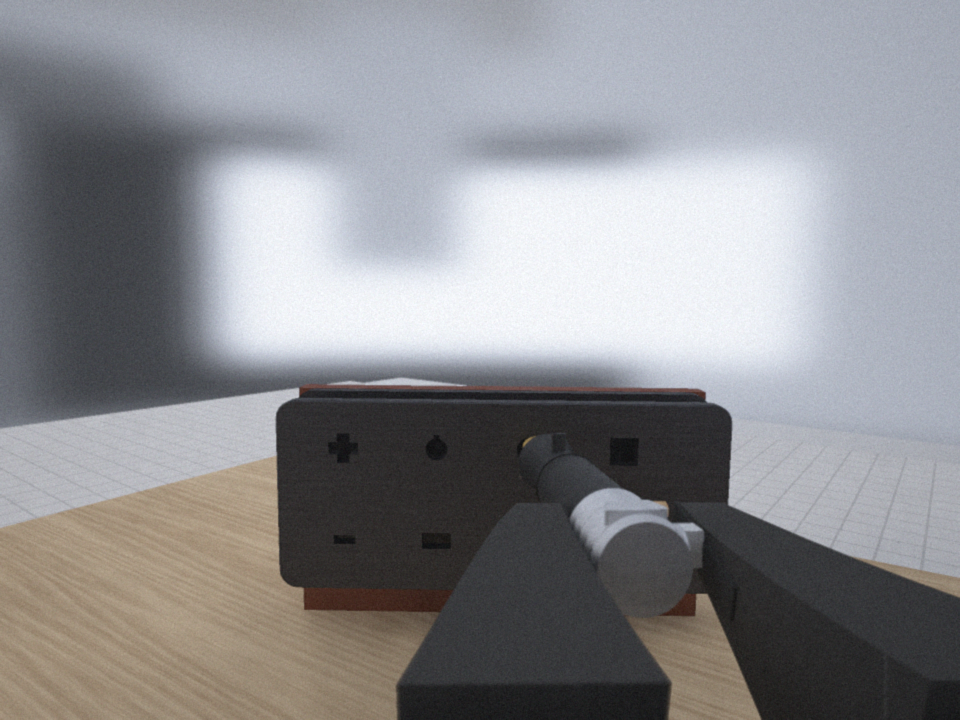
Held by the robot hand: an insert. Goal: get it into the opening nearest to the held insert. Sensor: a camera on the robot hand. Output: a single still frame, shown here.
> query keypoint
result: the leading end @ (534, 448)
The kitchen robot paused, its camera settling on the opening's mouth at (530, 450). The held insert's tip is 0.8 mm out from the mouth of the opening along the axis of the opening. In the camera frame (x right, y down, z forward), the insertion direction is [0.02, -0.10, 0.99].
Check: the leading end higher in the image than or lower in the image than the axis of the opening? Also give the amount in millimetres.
Higher, 0.8 mm

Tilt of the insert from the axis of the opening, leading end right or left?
Left

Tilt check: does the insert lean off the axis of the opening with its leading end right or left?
Left

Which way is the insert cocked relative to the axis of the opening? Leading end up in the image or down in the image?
Down

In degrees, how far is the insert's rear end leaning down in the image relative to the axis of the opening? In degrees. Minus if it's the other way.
-3
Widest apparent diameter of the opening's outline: 27 px
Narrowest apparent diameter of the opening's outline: 26 px
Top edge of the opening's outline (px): (530, 437)
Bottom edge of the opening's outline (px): (529, 464)
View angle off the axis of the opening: 15 degrees
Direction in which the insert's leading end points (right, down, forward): [-0.09, -0.05, 0.99]
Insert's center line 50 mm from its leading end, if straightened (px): (553, 515)
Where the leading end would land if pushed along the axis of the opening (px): (534, 447)
